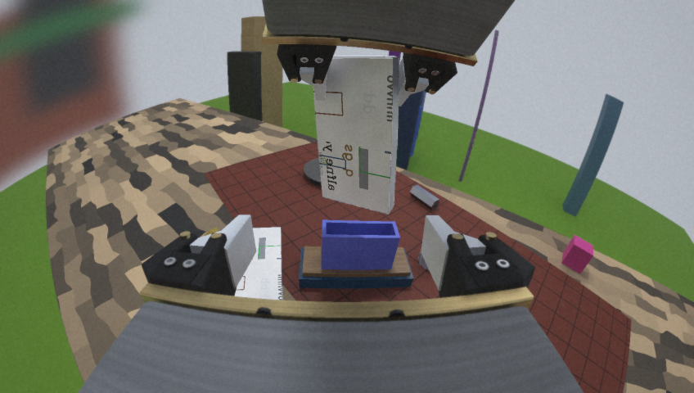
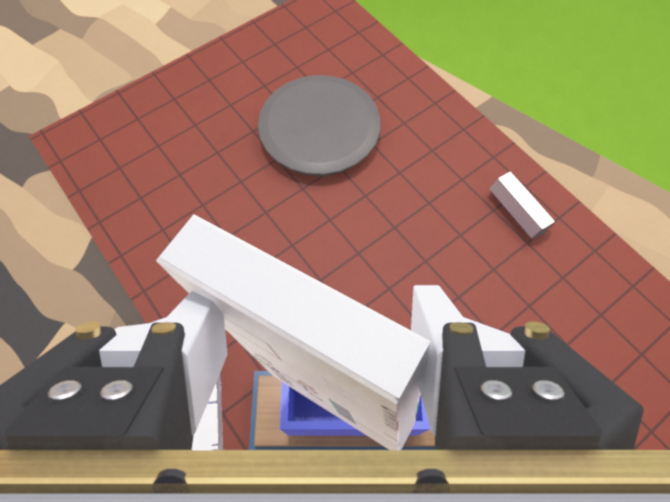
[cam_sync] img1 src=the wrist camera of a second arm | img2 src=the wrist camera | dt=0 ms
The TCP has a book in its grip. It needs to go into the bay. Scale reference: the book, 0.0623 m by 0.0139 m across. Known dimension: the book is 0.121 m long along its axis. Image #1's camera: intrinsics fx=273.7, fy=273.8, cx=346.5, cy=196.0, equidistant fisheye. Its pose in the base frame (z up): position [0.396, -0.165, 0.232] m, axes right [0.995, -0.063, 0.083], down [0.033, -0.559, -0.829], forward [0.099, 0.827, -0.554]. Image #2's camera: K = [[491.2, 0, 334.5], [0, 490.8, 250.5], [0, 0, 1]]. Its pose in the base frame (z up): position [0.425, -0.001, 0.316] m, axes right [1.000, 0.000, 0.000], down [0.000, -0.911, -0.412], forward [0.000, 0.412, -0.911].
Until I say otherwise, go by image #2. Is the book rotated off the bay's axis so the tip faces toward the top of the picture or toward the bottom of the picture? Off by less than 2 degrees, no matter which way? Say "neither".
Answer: down

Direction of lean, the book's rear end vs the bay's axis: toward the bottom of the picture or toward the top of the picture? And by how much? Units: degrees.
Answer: up, 3 degrees

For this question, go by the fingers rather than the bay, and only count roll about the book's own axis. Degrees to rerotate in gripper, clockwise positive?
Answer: -32°

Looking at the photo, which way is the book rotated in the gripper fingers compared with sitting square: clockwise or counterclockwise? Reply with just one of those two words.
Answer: clockwise

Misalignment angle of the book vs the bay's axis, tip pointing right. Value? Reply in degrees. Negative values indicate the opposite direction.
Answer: 7

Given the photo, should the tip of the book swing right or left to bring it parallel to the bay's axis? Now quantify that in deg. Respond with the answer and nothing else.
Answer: left, 7 degrees

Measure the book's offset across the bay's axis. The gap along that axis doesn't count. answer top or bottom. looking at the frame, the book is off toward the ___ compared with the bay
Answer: bottom

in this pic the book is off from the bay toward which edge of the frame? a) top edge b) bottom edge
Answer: b

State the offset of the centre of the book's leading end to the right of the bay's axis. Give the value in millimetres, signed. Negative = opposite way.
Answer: -7.0

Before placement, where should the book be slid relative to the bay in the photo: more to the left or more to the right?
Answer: It should be slid more to the right.

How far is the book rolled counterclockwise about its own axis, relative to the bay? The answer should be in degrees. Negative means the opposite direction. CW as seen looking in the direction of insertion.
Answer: -32

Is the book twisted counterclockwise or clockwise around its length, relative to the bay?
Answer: clockwise
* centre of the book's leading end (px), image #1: [357, 202]
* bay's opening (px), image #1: [360, 228]
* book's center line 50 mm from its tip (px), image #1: [356, 147]
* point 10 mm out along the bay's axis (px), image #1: [361, 220]
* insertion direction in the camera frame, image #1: [-0.08, 0.83, 0.55]
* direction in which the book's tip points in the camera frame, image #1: [0.04, 0.85, 0.52]
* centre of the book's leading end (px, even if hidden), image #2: [341, 399]
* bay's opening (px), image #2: [354, 402]
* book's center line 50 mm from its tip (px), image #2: [326, 372]
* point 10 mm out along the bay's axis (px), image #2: [355, 400]
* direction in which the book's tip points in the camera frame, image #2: [0.12, 0.45, 0.89]
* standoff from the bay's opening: 32.7 mm
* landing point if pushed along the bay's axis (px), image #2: [340, 408]
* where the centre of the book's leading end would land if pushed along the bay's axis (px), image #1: [353, 230]

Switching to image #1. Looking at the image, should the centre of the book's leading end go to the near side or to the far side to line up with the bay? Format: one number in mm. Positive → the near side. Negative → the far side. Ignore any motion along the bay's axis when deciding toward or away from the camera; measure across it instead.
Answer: -3.9

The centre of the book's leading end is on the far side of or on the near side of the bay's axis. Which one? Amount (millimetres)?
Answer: near side, 3.9 mm

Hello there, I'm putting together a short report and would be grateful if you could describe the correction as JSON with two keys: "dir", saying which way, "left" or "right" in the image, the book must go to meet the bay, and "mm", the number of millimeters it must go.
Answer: {"dir": "right", "mm": 6.4}
